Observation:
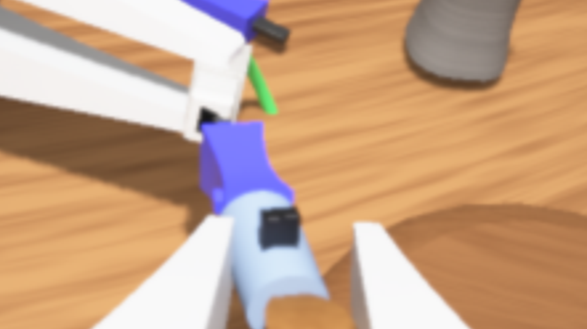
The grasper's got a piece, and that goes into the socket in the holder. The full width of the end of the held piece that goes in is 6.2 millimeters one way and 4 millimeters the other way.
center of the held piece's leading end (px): [221, 127]
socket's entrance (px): [207, 121]
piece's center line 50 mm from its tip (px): [269, 259]
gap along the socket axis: 1.3 mm
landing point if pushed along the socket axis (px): [221, 125]
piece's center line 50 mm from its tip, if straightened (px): [192, 251]

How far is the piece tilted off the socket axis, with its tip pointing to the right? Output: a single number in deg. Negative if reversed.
-16

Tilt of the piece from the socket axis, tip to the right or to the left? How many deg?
left, 16°

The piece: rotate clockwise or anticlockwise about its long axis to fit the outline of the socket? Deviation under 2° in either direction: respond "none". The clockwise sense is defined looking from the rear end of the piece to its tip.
clockwise
